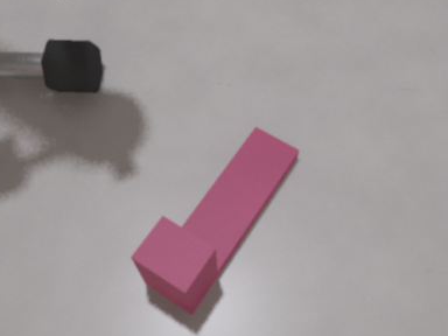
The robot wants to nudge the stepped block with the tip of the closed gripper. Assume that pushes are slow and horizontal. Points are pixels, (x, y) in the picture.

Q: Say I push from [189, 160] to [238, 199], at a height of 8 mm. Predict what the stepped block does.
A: It slides, and turns clockwise by about 20° (seen from above).
